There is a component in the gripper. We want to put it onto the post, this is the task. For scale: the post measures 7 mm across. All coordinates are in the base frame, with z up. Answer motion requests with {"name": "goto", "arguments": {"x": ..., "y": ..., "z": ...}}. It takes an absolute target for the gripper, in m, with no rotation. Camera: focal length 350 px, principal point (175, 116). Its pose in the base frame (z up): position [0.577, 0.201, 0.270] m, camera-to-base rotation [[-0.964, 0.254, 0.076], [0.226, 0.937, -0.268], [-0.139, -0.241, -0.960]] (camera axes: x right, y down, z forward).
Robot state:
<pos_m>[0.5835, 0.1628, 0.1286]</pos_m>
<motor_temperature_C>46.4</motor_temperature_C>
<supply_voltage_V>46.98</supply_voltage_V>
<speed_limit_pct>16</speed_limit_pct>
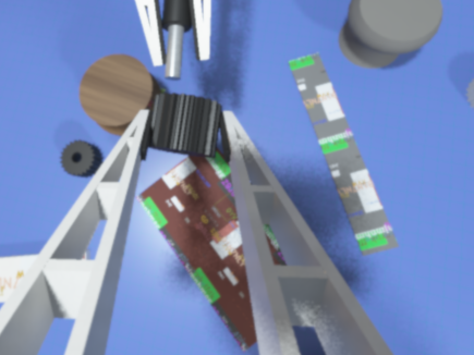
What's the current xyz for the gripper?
[0.5835, 0.1628, 0.1286]
